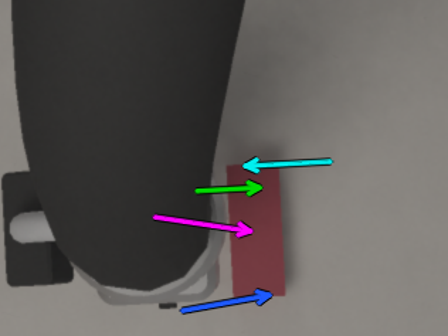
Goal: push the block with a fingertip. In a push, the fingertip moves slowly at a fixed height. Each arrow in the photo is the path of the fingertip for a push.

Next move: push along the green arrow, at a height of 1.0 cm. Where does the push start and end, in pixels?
From (197, 191) to (259, 187)

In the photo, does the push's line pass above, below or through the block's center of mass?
Above it

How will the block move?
It slides, and turns clockwise by about 25° (seen from above).
